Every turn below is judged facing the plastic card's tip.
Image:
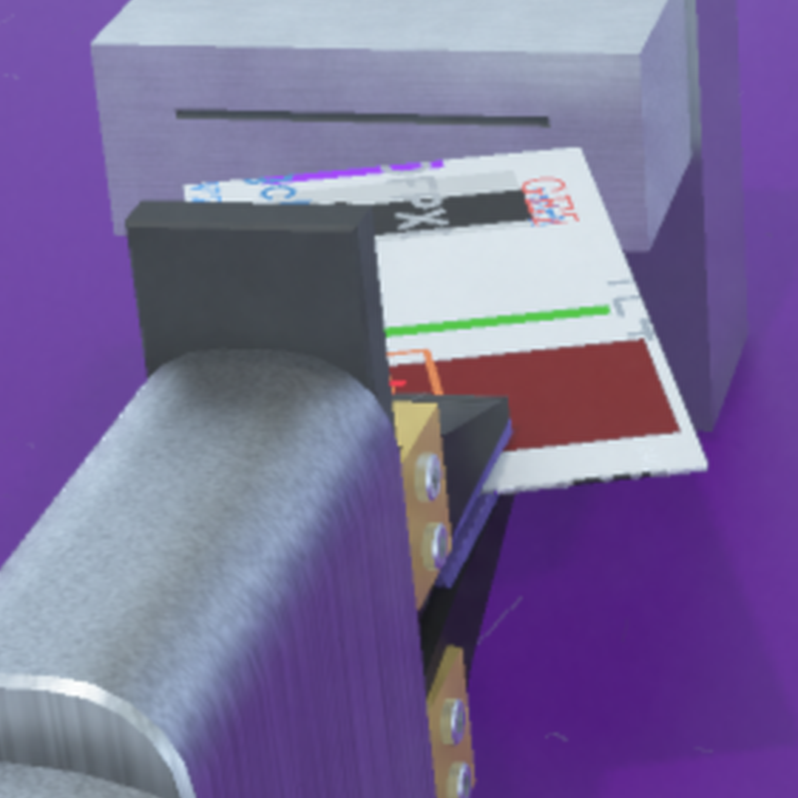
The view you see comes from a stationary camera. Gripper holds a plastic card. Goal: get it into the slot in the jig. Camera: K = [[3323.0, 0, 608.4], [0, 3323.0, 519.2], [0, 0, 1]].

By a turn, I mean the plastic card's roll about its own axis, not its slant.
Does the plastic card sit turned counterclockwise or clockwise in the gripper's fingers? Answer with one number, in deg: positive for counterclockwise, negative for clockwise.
2

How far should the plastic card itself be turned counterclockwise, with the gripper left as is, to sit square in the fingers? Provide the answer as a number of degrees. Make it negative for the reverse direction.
-2
